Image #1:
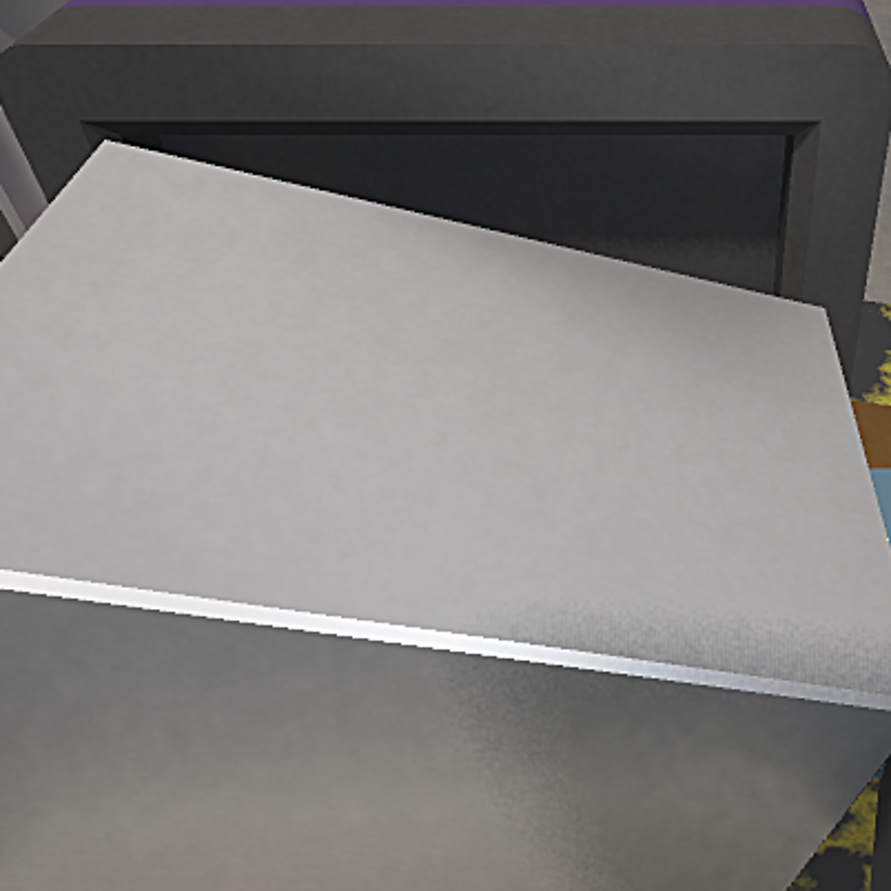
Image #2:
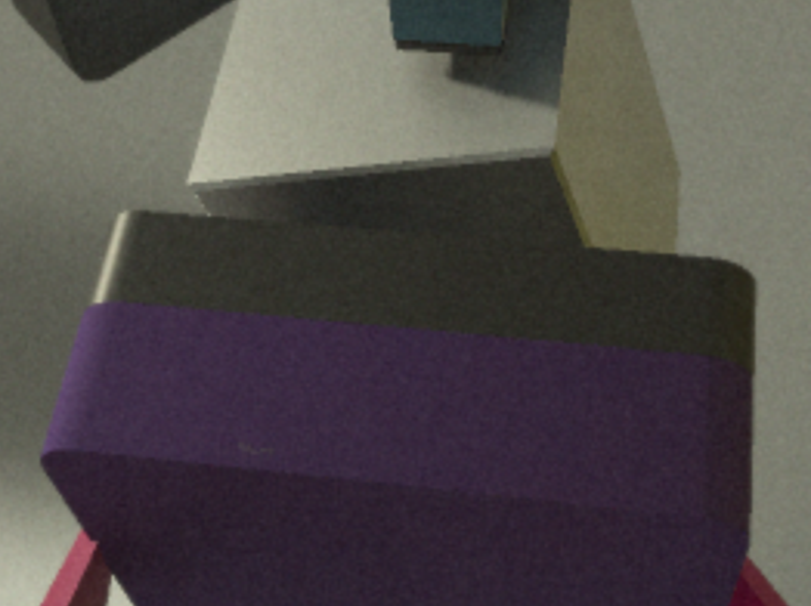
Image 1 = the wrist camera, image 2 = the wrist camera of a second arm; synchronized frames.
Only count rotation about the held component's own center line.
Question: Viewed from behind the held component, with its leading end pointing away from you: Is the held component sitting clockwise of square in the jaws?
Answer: Yes
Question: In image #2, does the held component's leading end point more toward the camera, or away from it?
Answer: Toward
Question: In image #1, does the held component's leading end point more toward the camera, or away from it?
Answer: Away
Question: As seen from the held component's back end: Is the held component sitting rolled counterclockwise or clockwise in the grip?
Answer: Clockwise
